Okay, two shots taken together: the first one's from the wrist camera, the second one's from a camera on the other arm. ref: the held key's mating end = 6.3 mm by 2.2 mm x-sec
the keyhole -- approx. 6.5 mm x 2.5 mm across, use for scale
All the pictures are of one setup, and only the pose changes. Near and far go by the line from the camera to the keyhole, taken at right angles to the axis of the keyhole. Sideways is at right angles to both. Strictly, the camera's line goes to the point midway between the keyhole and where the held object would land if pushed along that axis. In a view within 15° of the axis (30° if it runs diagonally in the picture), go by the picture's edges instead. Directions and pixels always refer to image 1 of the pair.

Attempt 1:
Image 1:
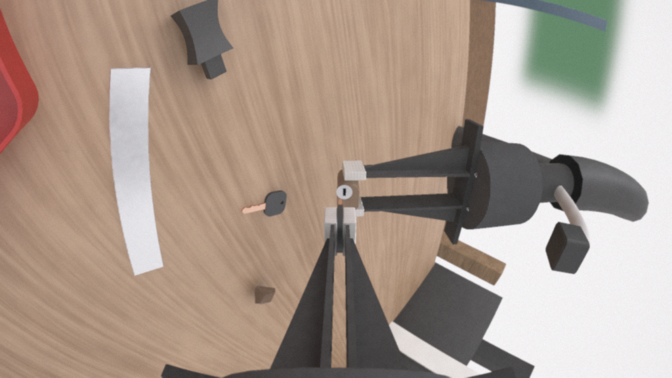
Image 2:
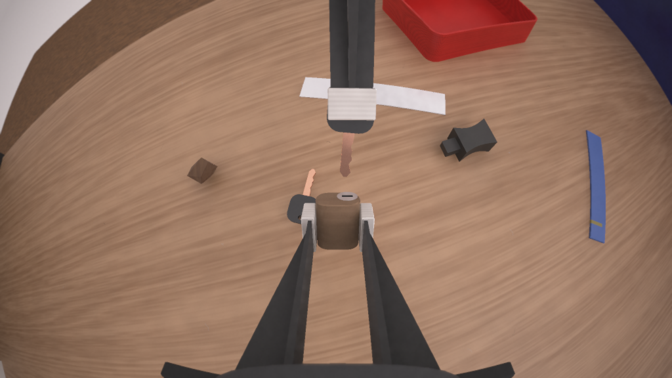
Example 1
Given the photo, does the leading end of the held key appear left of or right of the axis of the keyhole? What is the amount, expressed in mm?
left, 3.1 mm
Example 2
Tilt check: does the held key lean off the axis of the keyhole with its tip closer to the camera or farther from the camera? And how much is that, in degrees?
farther, 5 degrees
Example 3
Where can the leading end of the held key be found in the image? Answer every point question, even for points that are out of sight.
[340, 201]
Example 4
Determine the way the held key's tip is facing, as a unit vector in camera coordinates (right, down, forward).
[0.01, -0.38, 0.93]

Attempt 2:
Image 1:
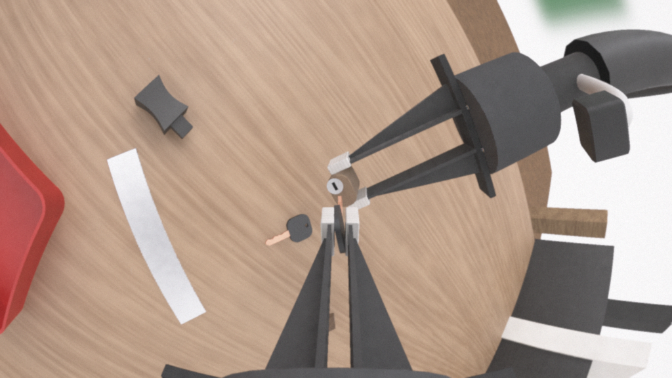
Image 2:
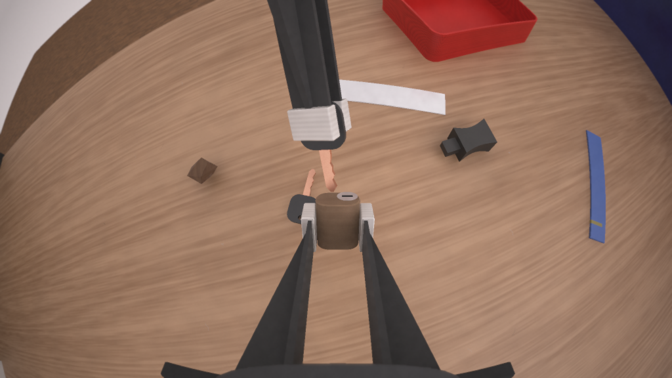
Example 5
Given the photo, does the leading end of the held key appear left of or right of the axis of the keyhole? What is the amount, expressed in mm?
right, 6.8 mm
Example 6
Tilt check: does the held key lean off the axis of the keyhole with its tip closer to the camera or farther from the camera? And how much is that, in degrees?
closer, 3 degrees
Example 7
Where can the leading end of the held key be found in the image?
[340, 197]
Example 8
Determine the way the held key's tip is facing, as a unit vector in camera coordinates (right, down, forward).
[0.01, -0.45, 0.89]

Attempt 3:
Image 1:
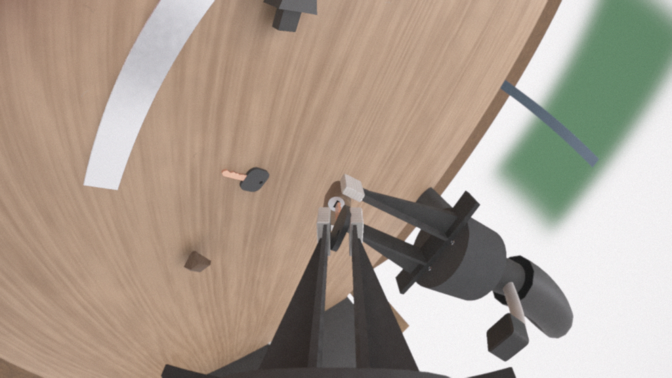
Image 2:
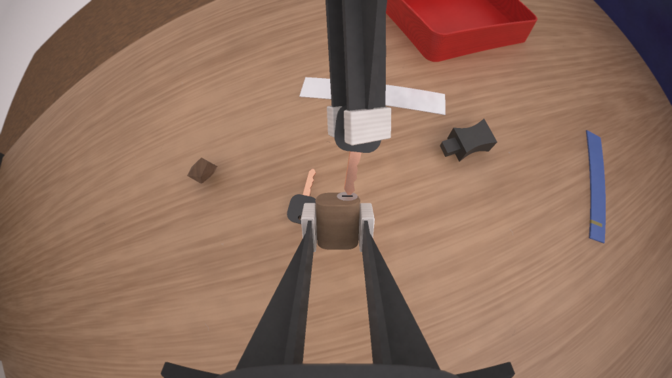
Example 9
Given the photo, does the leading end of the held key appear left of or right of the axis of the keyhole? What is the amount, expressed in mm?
right, 1.1 mm
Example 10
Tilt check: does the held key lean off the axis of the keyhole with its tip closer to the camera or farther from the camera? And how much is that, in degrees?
farther, 7 degrees
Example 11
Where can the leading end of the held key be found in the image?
[337, 204]
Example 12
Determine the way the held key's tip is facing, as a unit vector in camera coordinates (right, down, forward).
[-0.04, -0.30, 0.95]
